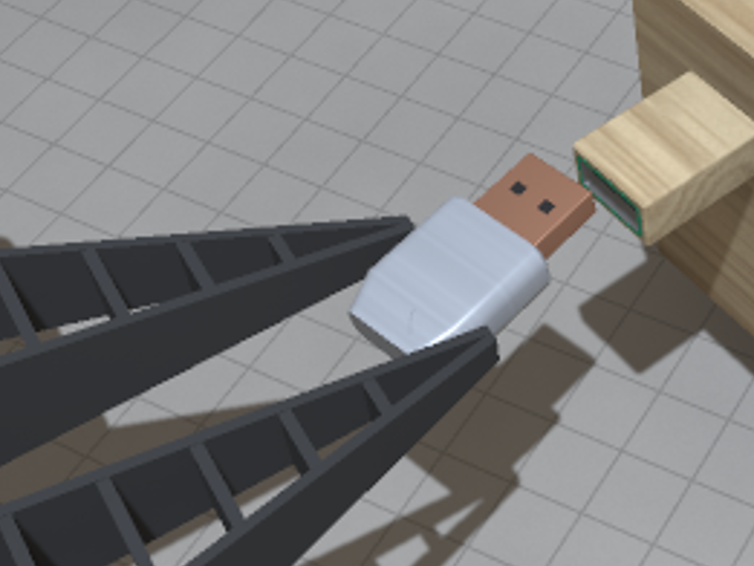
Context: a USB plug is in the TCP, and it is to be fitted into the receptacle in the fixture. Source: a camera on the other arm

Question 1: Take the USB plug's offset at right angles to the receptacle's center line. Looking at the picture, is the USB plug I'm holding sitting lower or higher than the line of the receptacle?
higher
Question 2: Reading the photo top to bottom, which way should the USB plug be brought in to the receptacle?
Toward the bottom
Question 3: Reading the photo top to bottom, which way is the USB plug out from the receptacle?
Toward the top
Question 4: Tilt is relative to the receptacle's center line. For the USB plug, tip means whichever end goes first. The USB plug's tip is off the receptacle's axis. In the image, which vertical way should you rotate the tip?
Down
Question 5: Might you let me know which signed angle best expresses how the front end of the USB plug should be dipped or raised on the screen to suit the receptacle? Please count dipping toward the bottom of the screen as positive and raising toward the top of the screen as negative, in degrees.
+10°
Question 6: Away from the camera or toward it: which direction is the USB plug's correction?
Away from the camera.
